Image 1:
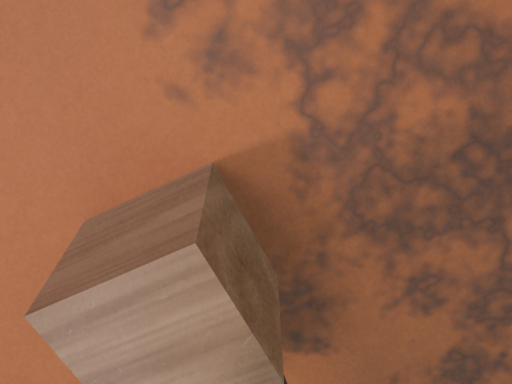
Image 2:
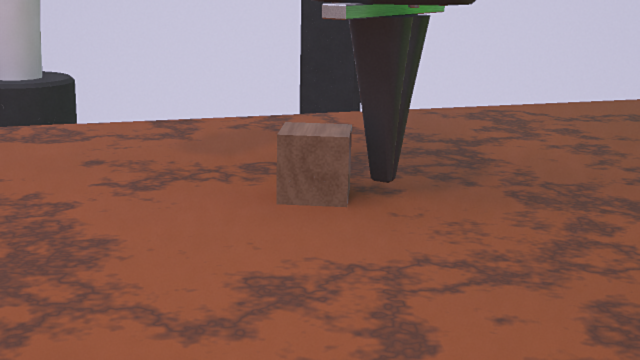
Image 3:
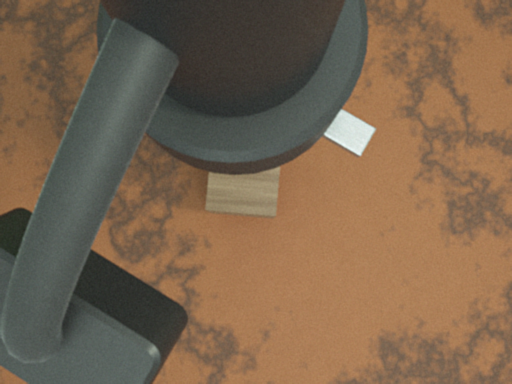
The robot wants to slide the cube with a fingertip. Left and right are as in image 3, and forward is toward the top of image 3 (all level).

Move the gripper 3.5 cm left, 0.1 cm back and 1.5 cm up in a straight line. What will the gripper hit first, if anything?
Nothing
